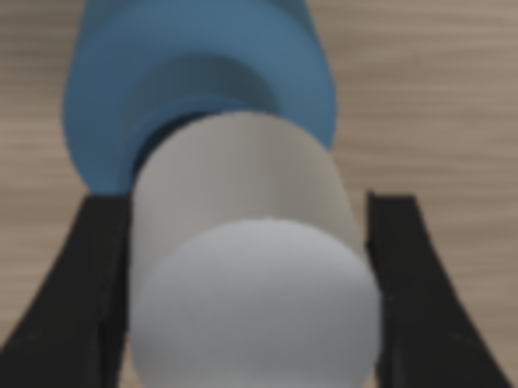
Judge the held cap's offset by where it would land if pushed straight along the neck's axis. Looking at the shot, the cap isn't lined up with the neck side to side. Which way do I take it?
Left

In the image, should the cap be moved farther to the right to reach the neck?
No
